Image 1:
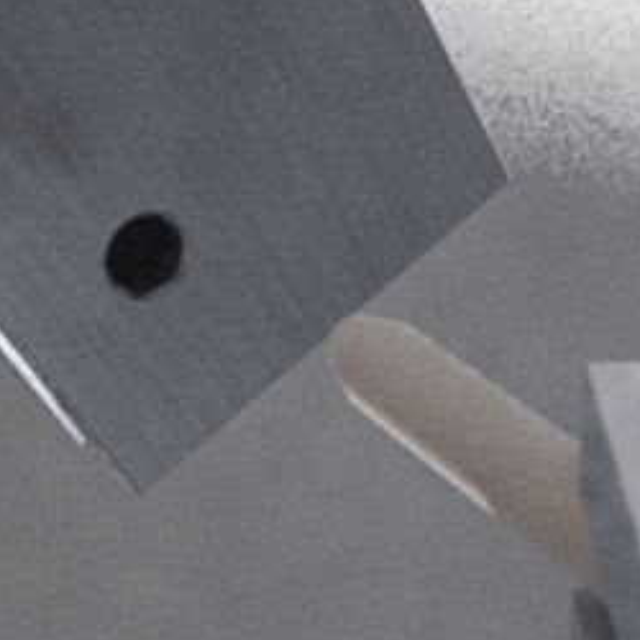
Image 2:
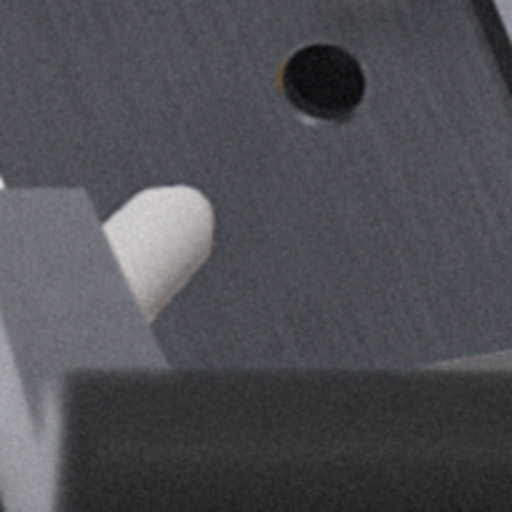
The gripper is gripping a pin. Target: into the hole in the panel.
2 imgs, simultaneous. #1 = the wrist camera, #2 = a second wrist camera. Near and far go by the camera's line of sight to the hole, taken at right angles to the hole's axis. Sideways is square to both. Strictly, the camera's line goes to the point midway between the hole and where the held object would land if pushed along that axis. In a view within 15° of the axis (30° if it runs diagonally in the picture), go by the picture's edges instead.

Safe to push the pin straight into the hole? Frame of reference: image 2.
No. Swing the pin's rear end 3.3° toward the bottom of the picture, pivoting on its tip. Shift the pin 6 mm to the right and 3 mm toward the top of the picture. Then guide it straight in.
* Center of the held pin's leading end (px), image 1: (352, 342)
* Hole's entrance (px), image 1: (148, 256)
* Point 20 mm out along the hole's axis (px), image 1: (215, 306)
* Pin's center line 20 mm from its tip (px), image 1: (455, 419)
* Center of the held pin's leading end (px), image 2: (183, 214)
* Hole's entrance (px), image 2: (322, 83)
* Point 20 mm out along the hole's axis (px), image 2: (286, 132)
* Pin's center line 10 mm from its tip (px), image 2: (155, 243)
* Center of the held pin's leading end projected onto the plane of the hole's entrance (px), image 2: (277, 96)
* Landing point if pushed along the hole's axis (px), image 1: (186, 227)
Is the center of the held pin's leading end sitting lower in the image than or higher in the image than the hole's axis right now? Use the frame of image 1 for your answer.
Higher
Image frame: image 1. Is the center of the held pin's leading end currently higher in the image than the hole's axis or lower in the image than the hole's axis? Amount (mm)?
6 mm higher
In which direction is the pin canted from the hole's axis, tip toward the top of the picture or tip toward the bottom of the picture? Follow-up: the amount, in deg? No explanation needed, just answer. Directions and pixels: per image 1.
1.3° up
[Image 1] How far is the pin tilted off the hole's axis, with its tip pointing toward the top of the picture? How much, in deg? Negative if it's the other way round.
1.3
